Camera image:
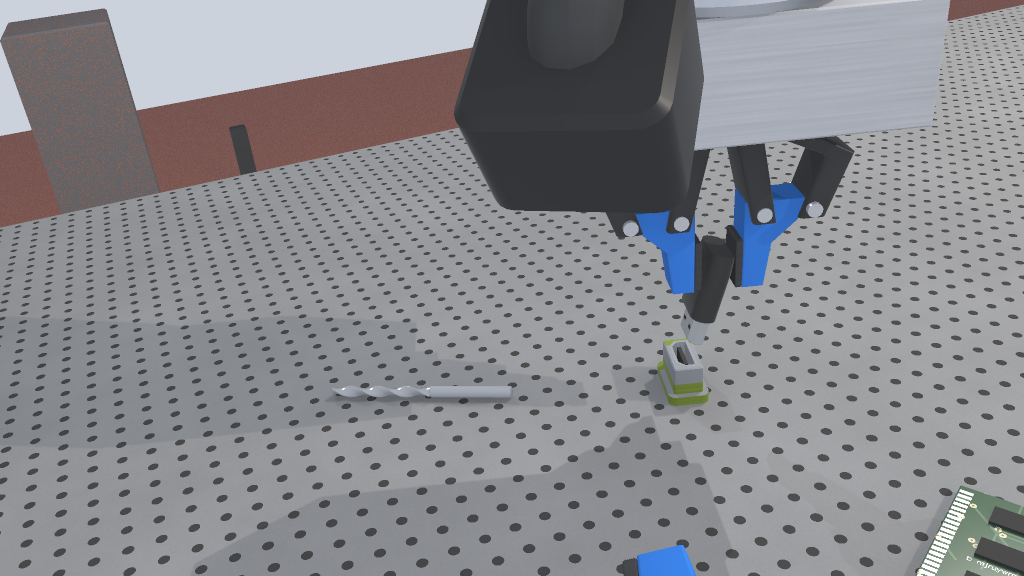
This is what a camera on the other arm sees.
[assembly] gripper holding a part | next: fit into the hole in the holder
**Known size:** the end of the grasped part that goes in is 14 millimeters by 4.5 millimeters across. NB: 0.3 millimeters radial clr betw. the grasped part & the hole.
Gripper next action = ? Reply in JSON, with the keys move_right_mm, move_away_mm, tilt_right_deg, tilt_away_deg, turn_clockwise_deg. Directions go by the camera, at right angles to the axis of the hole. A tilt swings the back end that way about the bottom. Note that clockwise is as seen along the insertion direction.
{"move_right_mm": -2.4, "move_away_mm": 8.5, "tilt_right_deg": -15, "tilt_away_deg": -4, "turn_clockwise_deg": 0}
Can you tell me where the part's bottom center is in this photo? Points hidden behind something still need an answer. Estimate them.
[690, 333]
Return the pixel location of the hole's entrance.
[682, 353]
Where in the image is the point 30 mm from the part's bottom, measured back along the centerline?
[716, 252]
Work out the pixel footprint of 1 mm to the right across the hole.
2.9
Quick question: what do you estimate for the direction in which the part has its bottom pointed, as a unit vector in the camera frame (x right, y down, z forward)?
[-0.19, 0.87, 0.45]
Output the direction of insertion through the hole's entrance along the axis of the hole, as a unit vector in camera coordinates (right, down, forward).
[0.09, 0.88, 0.47]
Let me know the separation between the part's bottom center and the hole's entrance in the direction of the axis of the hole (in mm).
13.2 mm
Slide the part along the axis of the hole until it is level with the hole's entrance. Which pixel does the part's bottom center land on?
[689, 367]
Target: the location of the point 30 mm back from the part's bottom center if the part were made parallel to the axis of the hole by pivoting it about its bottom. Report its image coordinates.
[690, 252]
